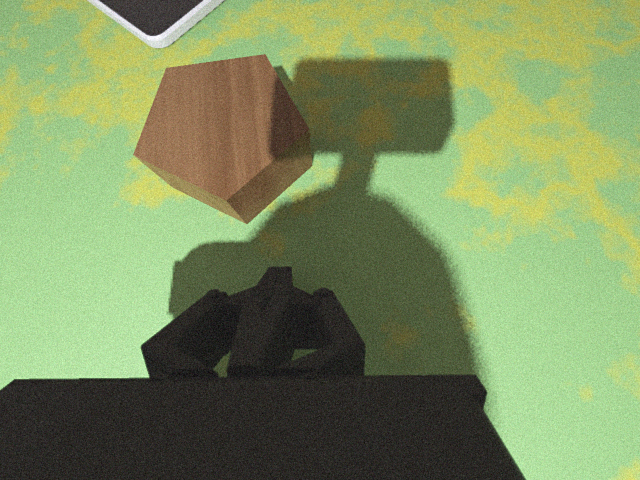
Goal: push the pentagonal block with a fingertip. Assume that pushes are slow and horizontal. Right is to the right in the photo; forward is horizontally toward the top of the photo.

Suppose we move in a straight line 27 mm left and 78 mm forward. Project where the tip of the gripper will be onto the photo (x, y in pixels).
(239, 144)

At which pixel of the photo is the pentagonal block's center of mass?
(231, 139)

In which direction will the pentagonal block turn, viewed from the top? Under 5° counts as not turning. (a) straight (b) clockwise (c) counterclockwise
a
